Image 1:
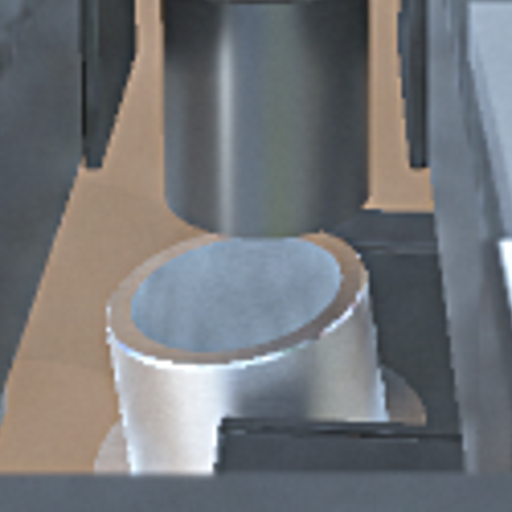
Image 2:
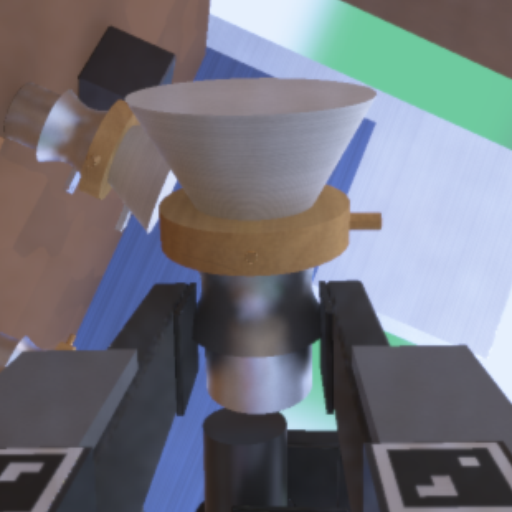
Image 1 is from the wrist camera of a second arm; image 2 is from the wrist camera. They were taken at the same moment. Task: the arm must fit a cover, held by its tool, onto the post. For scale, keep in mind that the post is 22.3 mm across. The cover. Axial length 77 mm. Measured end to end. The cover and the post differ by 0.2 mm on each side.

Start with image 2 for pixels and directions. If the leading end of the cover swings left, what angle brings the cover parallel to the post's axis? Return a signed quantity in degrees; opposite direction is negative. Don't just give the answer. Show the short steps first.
Leading end at (259, 383)
50 mm back along its center line: (254, 204)
If it were straight, that would be at (257, 197)
The difference has a component of 3.2 px left
At about 4.01 px/mm, that's 3.2 / 4.01 = 0.8 mm
Its tail end leans asin(0.8 / 50) = 1° that way, so its leading end points right
Answer: 1
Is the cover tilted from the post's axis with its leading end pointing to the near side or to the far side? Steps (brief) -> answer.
If it were straight, the cover would be seen about 66° from end-on
It's seen about 58° from end-on
Its tail end leans 66 - 58 = 8° to the near side, so its leading end points to the far side
Answer: far side
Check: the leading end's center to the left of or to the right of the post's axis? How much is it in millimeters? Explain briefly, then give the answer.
Leading end at (259, 383), post at (244, 423)
Gap along the axis ≈ 9.7 mm
Pushed straight on, it lands at (260, 417)
Its miss has a component of 15.2 px right
Scale that way ≈ 3.77 px/mm
Offset = 15.2 / 3.77 = 4.0 mm
Answer: 4.0 mm right
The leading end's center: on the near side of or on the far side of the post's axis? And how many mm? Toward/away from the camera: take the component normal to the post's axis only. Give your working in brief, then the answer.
Image 2: leading end at (259, 383), post at (244, 423)
Image 1: leading end at (236, 290), post at (267, 188)
Let g be the gap along the axis, d the offset away from image 2's camera, and s the offset to the right in image 2
s ≈ 4.0 mm
In image 2 it looks 10.0 mm out along the axis: 0.89 g + 0.46 d - 0.01 s = 10.0
In image 1 it looks -3.4 mm across the axis (right is positive): -0.99 d - 0.11 s = -3.4
Solving: g = 9.7 mm, d = 3.0 mm
Answer: 3.0 mm to the far side
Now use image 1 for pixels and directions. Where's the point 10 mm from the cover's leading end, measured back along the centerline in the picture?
(249, 375)
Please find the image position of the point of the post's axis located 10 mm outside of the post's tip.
(268, 274)
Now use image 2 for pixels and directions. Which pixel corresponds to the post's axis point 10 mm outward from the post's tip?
(244, 387)
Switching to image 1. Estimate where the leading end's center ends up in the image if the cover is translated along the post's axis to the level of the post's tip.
(235, 205)
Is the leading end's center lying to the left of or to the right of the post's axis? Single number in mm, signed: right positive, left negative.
-3.5
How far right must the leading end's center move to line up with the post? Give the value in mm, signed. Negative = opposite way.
3.5
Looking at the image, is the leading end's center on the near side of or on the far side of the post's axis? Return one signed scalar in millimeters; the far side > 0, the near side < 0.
-3.7
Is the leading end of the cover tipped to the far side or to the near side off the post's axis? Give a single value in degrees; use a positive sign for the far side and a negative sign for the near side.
0
